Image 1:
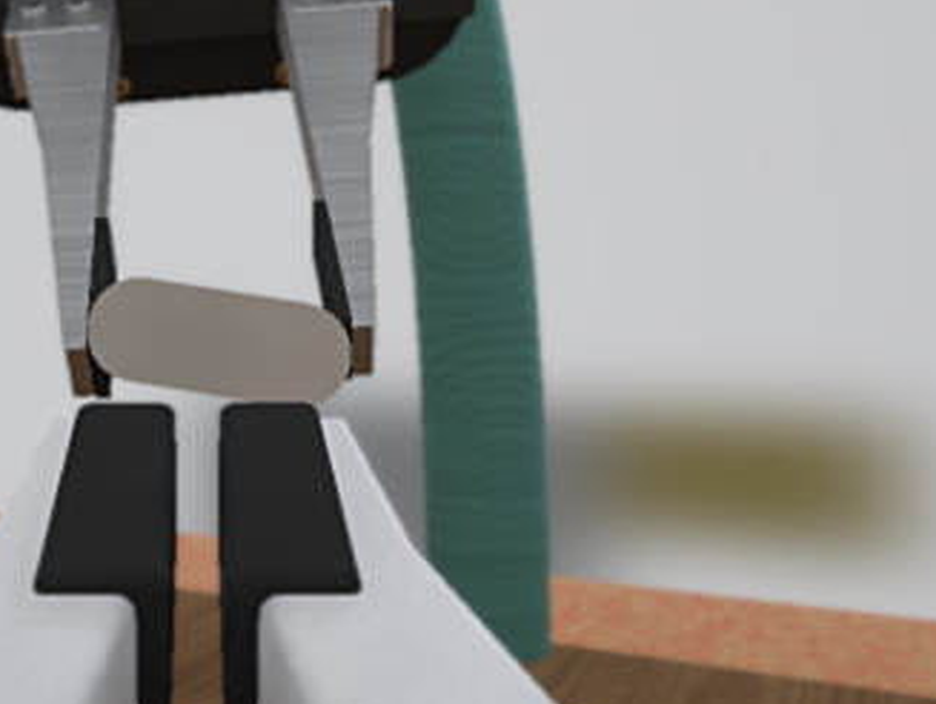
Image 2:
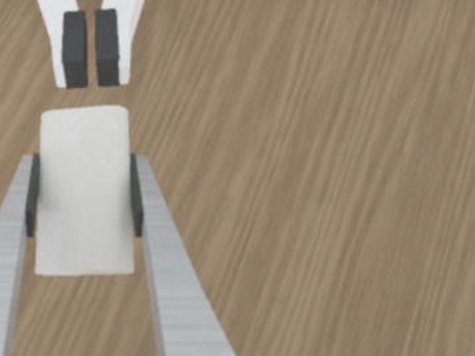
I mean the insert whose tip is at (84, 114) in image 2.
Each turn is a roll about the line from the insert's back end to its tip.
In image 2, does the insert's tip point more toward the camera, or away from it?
Away

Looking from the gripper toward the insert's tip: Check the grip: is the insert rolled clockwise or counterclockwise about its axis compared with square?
Counterclockwise

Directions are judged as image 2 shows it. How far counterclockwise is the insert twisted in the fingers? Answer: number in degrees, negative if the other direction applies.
+13
